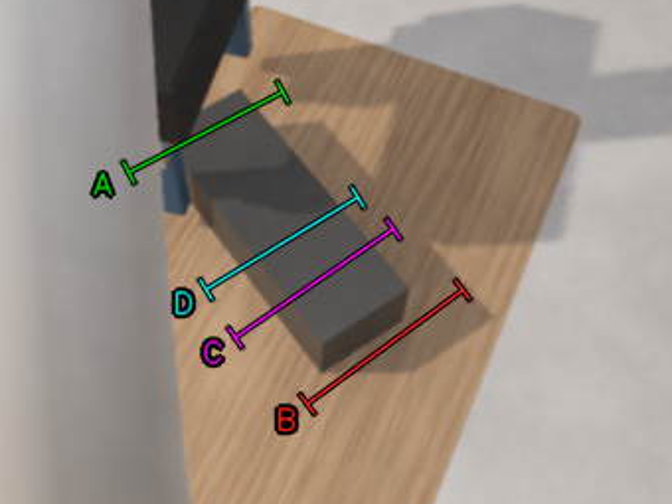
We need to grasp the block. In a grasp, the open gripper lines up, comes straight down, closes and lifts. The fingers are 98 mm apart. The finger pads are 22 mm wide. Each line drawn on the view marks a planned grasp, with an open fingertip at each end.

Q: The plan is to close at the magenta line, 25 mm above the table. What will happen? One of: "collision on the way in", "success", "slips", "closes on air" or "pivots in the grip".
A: success
